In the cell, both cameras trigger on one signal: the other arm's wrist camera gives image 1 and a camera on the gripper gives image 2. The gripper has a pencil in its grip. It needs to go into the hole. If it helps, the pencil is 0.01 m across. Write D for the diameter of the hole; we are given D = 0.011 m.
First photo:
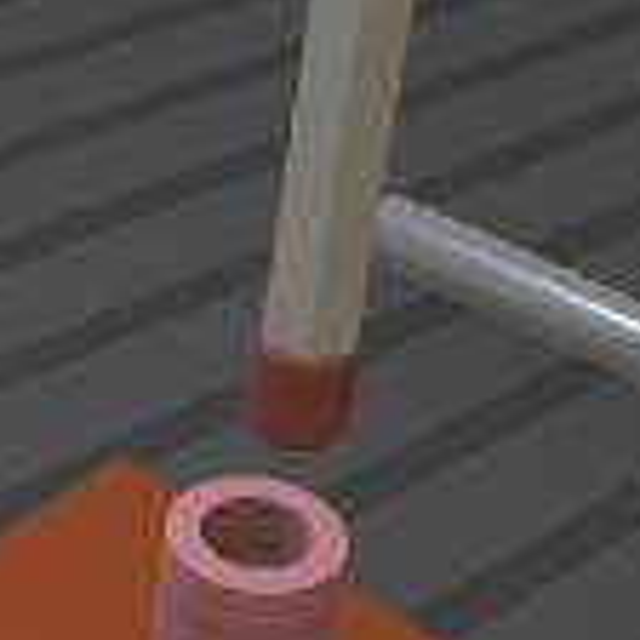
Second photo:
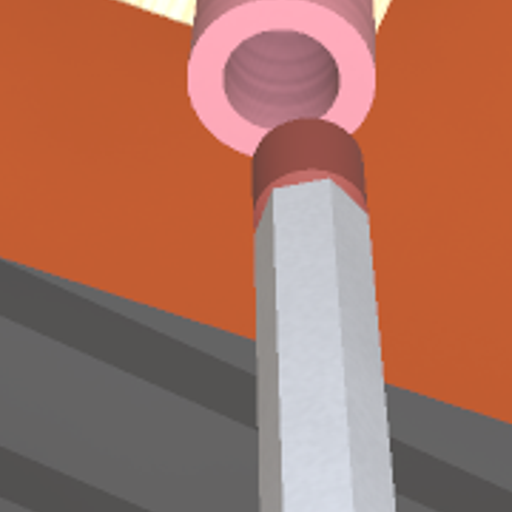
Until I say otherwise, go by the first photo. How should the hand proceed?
Tilt the pencil's tail end 3 degrees toward the camera, pivoting on its leading end. Move the pencil 2 mm left and 2 mm toward the camera. Then push it straight in.
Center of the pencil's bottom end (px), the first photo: (294, 428)
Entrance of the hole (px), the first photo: (256, 532)
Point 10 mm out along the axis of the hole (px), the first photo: (268, 448)
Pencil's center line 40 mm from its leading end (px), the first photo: (355, 41)
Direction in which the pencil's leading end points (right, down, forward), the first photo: [-0.12, 0.90, 0.43]
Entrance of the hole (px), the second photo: (281, 80)
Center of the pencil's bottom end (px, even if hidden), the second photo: (307, 159)
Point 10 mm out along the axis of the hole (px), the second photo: (278, 136)
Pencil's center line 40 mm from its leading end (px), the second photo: (323, 442)
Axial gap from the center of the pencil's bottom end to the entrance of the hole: 11 mm
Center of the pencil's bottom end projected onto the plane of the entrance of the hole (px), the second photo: (309, 96)
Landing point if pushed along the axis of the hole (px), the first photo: (281, 522)
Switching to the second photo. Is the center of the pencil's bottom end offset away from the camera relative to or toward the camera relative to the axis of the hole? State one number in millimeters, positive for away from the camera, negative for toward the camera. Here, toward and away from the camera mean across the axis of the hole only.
2
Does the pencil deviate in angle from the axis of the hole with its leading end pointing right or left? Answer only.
Left
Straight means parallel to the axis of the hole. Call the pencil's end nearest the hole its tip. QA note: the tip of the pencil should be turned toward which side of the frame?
Right
